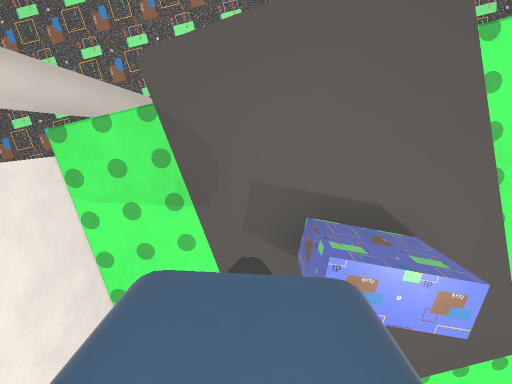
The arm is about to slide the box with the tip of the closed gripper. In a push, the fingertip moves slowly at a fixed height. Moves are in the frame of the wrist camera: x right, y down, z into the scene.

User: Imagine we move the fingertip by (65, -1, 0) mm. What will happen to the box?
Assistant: It slides, and turns clockwise by about 10° (seen from above).

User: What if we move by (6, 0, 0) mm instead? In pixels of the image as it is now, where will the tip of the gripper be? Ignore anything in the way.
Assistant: (260, 260)

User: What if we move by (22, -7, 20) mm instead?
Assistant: (282, 243)

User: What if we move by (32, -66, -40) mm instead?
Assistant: (314, 145)
